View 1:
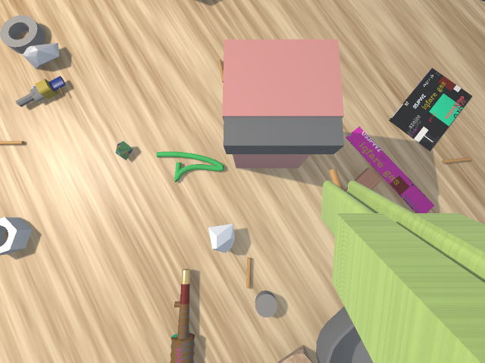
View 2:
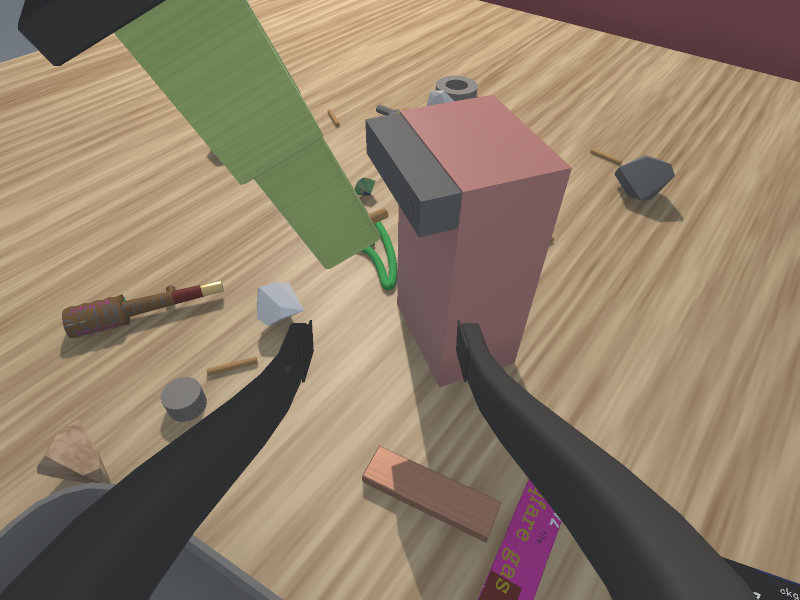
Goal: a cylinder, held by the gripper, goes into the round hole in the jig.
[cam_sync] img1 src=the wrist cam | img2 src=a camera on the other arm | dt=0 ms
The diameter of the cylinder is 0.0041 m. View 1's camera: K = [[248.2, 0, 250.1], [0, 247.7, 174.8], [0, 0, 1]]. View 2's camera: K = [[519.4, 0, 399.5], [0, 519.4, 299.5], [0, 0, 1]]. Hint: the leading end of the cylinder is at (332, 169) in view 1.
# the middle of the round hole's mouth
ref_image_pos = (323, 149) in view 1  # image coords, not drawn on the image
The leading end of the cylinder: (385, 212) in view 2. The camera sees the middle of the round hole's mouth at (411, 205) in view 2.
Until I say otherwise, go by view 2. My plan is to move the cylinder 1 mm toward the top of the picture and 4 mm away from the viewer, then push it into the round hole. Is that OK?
Not yet. Tilt the cylinder's tail end 9° toward the top of the picture and 12° away from the viewer, pivoting on its leading end. Then make that move, and push it straight in.
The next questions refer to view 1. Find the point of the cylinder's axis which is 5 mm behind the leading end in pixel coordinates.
(335, 178)
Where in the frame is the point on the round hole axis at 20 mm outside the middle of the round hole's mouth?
(325, 184)
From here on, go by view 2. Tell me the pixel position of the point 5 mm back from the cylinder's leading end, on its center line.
(374, 217)
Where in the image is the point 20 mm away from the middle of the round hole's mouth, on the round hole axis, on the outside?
(362, 216)
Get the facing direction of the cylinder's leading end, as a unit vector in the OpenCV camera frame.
[0.81, -0.42, 0.41]
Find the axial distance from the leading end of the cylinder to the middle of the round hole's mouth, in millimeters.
12 mm
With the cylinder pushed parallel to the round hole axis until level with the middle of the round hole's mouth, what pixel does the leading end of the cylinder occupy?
(414, 206)
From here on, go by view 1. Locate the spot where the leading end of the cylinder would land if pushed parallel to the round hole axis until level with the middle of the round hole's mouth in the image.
(330, 148)
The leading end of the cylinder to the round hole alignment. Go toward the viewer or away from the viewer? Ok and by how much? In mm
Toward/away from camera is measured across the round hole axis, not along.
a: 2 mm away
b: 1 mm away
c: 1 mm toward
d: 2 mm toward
b
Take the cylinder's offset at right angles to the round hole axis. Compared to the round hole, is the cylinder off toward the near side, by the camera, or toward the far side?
Toward the near side, 1 mm.
